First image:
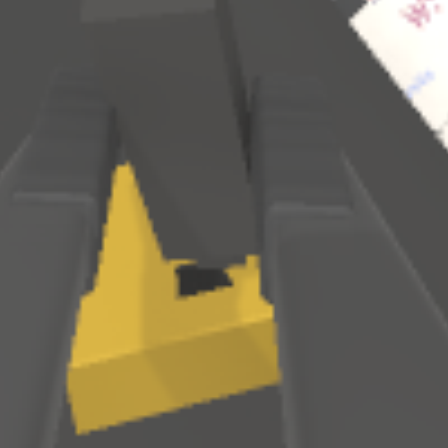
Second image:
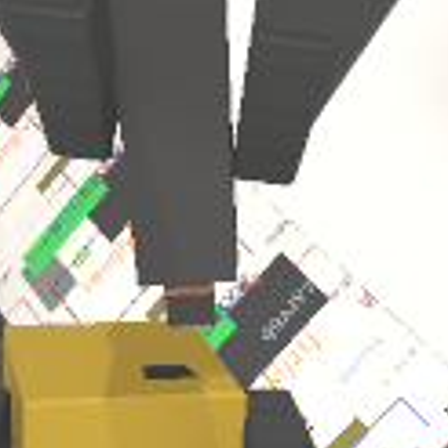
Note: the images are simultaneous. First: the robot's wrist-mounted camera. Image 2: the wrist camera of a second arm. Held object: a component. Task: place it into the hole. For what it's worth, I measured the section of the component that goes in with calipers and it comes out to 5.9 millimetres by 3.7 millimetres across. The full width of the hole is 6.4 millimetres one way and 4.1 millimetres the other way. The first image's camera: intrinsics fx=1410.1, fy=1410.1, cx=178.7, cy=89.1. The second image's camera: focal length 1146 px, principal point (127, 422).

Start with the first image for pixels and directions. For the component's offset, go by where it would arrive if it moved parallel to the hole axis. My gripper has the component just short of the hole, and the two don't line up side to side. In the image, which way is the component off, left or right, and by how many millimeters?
Right, 2.7 mm
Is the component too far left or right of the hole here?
right
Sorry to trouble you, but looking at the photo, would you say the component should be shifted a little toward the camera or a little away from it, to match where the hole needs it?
away
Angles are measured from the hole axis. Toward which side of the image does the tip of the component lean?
Right
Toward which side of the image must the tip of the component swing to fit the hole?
Left
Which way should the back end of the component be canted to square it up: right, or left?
It should be canted right.
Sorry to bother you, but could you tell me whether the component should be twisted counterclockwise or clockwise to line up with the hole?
Counterclockwise
